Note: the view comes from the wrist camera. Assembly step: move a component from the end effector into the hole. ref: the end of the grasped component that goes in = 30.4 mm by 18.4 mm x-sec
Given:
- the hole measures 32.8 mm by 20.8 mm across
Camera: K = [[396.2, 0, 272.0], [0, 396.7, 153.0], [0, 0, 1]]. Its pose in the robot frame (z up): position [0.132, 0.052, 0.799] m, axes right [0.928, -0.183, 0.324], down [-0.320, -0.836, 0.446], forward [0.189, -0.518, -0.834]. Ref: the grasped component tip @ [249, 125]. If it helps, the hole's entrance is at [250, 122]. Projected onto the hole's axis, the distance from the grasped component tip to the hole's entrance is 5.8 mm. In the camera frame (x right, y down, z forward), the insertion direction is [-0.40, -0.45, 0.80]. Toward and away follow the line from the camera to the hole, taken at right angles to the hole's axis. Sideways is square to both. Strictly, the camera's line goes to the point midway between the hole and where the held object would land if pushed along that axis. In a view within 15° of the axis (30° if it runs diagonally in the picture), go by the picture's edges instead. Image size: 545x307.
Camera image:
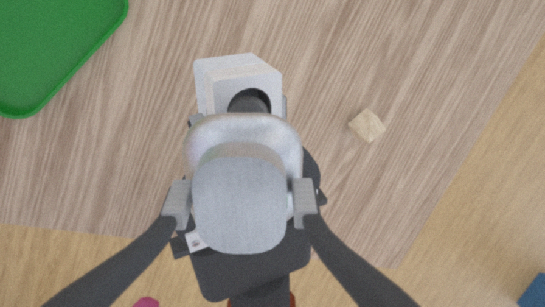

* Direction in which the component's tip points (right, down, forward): [-0.01, -0.50, 0.87]
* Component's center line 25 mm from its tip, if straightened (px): [270, 149]
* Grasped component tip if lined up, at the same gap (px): [254, 126]
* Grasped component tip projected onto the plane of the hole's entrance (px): [244, 120]
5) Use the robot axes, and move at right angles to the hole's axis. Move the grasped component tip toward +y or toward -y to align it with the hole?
-y
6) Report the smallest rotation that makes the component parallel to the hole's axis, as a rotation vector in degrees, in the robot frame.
[4, 23, 0]
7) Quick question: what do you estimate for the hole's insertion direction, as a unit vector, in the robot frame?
[-0.08, 0.03, -1.00]
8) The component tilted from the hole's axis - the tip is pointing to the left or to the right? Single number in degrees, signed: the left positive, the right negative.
-18.8
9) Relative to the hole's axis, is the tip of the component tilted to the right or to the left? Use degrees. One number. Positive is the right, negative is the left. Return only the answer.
+18.8
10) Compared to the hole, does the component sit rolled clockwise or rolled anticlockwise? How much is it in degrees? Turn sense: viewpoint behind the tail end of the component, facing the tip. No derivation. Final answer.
Clockwise, 0.6 deg
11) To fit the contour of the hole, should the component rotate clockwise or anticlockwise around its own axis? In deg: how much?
Anticlockwise, 0.6 deg
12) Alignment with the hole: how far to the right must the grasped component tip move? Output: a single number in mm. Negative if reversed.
+1.5
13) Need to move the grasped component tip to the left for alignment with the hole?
No
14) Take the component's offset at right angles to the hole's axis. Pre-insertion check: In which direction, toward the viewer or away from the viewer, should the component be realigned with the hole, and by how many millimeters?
Away from the viewer, 2.6 mm
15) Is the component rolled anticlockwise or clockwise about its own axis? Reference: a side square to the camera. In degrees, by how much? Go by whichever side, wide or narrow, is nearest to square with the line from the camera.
Anticlockwise, 7.0 deg
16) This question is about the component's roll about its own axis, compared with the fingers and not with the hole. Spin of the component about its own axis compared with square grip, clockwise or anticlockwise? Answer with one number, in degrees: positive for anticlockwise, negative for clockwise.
-0.6
